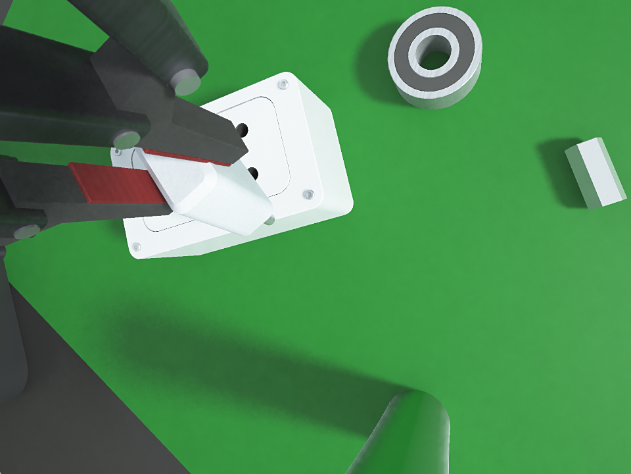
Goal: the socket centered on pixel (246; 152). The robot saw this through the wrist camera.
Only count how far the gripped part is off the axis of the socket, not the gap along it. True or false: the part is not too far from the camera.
True
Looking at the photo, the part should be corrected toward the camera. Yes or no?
No
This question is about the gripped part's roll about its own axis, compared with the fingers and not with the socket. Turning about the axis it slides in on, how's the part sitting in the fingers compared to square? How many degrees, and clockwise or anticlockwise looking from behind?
9.4 degrees anticlockwise
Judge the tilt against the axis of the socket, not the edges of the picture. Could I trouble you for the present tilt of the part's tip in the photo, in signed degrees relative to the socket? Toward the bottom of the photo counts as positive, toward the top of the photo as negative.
+9.1°
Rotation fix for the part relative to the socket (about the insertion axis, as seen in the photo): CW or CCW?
CW
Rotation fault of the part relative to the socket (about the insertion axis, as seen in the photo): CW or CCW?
CCW
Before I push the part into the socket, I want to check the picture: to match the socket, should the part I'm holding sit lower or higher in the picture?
higher
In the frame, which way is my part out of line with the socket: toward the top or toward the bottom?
bottom
